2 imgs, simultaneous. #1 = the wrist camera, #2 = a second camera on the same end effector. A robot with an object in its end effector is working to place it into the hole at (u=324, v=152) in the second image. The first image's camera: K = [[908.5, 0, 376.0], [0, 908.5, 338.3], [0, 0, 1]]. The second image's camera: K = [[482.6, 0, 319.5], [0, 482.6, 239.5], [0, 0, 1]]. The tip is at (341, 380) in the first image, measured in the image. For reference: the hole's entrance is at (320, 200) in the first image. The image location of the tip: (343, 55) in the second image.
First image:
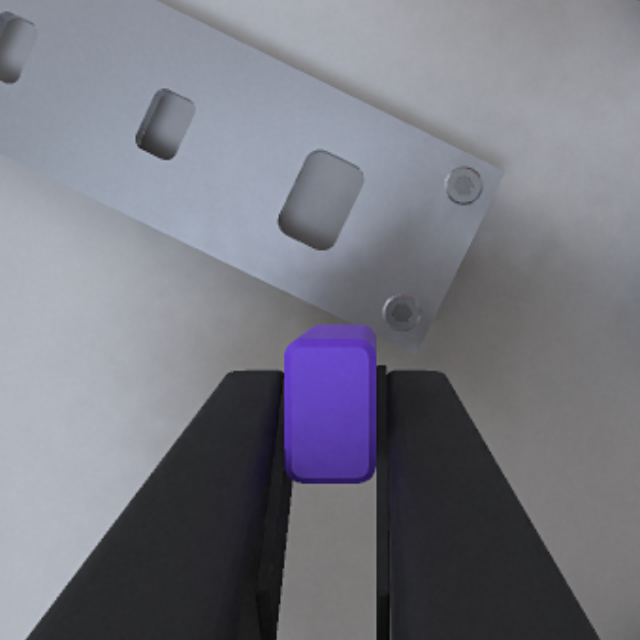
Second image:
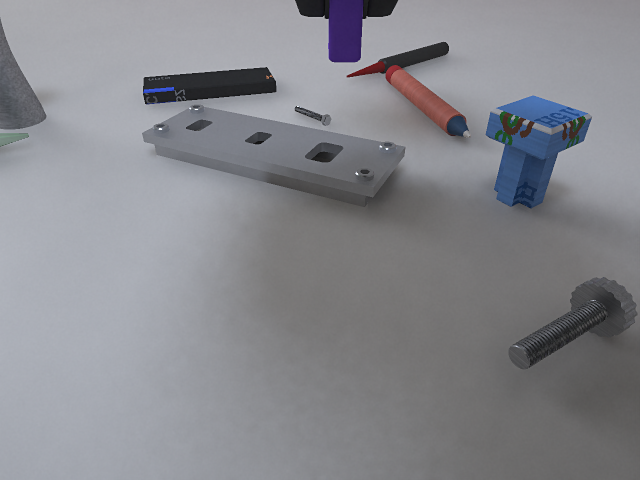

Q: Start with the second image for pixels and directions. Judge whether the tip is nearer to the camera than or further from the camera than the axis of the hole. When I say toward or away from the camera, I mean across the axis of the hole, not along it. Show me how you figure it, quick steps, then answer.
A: Tip at (343, 55), hole at (324, 152)
Gap along the axis ≈ 43.1 mm
Pushed straight in, it lands at (340, 186)
Its miss has a component of 34.2 px nearer to the camera
Scale that way ≈ 1.31 px/mm
Offset = 34.2 / 1.31 = 26.1 mm
So: Nearer
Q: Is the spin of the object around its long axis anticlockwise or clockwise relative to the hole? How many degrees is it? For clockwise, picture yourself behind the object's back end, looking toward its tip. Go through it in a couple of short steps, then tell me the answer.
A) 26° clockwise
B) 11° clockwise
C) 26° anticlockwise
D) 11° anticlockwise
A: Across its tip, its midline runs from (330, 55) to (356, 55)
Matched to the hole, that would run from (332, 54) to (355, 57)
So it's rolled about 26° anticlockwise
So: C
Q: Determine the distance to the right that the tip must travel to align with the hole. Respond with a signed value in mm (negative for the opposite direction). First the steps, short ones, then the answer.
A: Tip at (343, 55), hole at (324, 152)
Gap along the axis ≈ 43.1 mm
Pushed straight in, it lands at (340, 186)
Its miss has a component of 16.1 px to the right
Scale that way ≈ 2.77 px/mm
Offset = 16.1 / 2.77 = 5.8 mm
So: -5.8
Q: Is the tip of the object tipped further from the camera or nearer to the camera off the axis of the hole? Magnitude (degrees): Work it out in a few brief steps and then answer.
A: If it were straight, the object would be seen about 75° from end-on
It's seen about 75° from end-on
Its back end leans 75 - 75 = 0°
So: 0°
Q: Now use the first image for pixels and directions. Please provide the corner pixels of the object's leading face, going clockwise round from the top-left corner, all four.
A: (311, 330), (370, 330), (370, 429), (312, 429)
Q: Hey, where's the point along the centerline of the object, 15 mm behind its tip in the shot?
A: (336, 395)
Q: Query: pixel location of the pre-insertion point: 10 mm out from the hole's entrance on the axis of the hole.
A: (317, 194)
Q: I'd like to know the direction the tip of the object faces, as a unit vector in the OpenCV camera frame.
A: [0.00, -0.07, 1.00]
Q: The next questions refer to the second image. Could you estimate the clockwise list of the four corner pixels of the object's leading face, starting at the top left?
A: (330, 49), (355, 49), (358, 62), (331, 62)
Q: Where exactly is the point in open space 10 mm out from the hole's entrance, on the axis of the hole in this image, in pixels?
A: (324, 127)
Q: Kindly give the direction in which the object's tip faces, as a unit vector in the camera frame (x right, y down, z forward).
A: [0.00, 0.81, 0.59]
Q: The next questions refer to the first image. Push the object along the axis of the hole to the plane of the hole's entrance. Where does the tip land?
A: (350, 352)
